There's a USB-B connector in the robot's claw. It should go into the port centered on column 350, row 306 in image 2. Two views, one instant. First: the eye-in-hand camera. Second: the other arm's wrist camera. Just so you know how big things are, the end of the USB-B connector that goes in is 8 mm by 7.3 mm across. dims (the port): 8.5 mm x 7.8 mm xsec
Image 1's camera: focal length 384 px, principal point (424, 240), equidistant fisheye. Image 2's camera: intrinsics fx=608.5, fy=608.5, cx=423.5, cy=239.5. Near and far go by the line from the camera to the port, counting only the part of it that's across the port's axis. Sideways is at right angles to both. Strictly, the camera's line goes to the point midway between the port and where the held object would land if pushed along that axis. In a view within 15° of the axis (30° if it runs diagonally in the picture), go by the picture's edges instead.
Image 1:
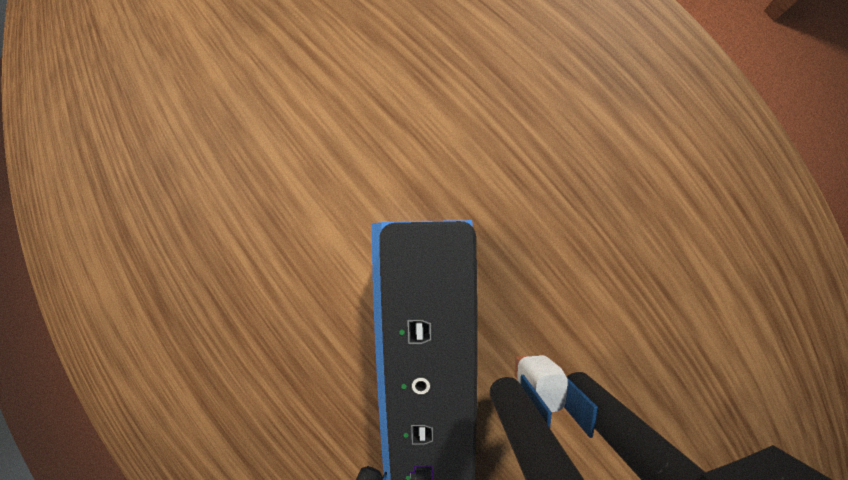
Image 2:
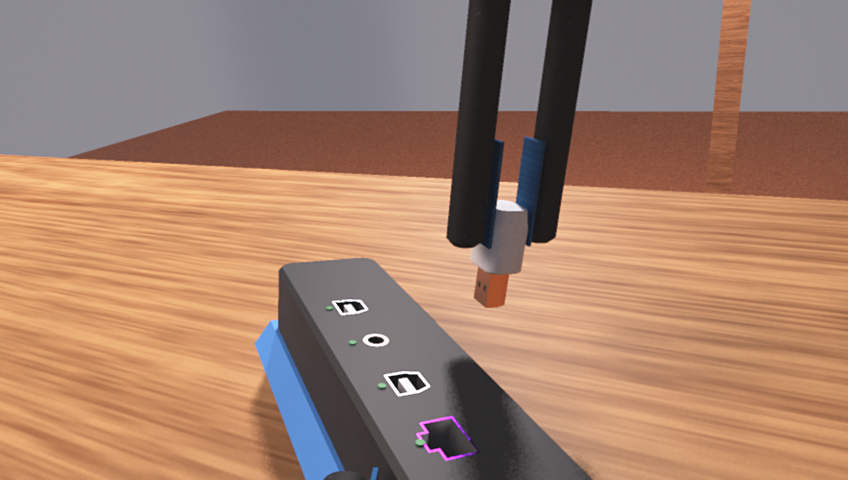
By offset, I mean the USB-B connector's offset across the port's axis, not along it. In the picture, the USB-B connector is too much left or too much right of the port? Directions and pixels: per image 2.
Too much right
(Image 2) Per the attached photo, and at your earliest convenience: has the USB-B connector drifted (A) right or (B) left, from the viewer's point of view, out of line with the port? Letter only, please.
A
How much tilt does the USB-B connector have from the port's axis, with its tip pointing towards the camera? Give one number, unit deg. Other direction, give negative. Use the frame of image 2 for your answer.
2
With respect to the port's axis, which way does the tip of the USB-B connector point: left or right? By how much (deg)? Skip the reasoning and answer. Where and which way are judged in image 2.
2° left
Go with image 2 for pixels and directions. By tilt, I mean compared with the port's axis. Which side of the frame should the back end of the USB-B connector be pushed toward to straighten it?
Left
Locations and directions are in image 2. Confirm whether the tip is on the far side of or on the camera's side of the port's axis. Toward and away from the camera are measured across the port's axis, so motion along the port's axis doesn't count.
far side
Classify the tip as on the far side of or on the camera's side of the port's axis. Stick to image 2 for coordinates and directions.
far side
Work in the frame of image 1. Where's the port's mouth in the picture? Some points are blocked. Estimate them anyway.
(419, 331)
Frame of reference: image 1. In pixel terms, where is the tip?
(523, 365)
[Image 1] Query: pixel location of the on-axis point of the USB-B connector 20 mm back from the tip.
(540, 382)
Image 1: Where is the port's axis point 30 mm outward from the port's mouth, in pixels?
(418, 354)
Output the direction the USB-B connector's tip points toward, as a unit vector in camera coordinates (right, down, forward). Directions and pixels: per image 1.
[-0.04, 0.02, 1.00]
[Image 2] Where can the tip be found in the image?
(489, 302)
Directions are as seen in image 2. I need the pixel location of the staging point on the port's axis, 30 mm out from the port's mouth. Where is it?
(355, 212)
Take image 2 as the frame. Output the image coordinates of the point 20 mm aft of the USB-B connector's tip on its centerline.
(498, 241)
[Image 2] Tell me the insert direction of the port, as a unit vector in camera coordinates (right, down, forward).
[-0.08, 0.95, 0.31]
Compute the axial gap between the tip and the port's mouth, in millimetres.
3
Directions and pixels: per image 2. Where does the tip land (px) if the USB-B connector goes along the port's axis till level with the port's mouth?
(488, 312)
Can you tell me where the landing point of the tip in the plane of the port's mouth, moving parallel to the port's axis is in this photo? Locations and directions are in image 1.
(521, 362)
